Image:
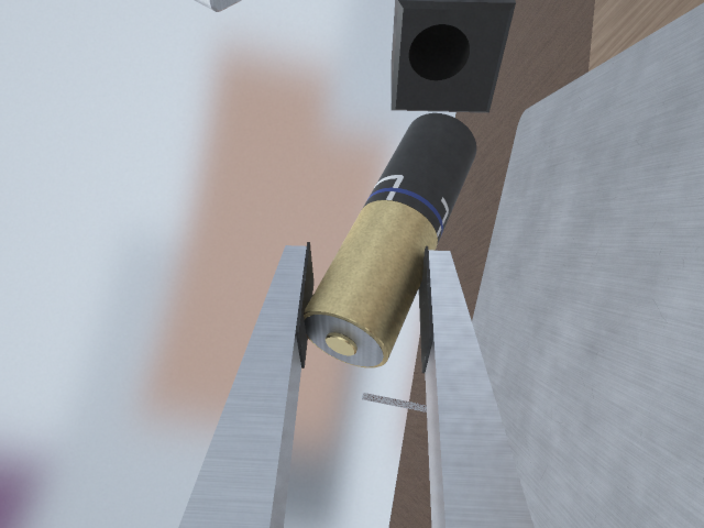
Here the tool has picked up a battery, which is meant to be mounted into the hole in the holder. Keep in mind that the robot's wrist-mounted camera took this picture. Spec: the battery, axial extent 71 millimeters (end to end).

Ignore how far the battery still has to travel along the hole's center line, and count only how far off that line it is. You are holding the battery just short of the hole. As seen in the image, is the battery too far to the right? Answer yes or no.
No
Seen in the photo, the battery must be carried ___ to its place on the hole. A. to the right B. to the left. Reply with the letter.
A
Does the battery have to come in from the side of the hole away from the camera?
No
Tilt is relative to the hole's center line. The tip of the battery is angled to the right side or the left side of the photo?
It is angled to the right side.
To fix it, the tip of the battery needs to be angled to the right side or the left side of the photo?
It needs to be angled to the left side.
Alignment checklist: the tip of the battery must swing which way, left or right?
left
